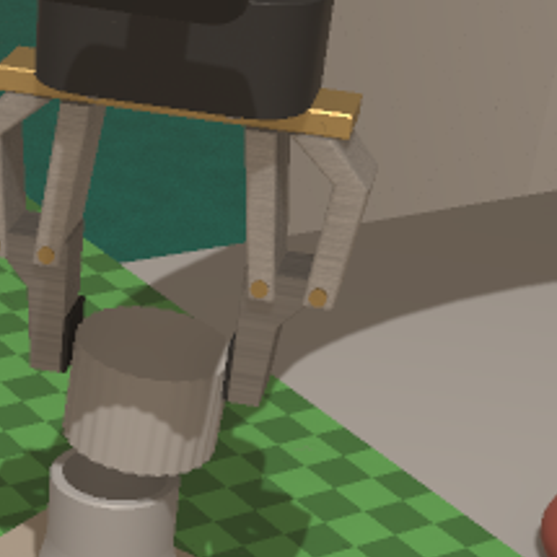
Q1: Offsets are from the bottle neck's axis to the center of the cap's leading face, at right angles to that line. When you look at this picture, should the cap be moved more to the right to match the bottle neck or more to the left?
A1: left

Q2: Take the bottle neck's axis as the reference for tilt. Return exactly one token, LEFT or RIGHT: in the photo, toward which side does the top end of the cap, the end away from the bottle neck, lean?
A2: RIGHT

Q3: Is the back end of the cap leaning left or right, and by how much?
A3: Right, 4°
